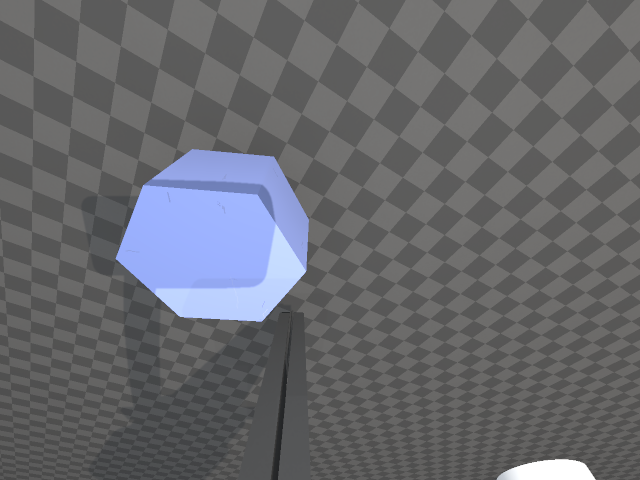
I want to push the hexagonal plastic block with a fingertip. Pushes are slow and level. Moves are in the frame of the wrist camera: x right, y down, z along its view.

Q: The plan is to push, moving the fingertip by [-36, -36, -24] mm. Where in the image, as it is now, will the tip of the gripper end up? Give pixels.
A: [194, 247]

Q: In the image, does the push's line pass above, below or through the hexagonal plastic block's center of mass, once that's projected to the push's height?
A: Below it

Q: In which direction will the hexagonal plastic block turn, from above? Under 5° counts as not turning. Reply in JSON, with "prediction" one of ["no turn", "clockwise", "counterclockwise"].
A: {"prediction": "clockwise"}

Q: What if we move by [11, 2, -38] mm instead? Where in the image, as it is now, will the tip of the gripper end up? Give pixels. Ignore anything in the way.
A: [311, 356]
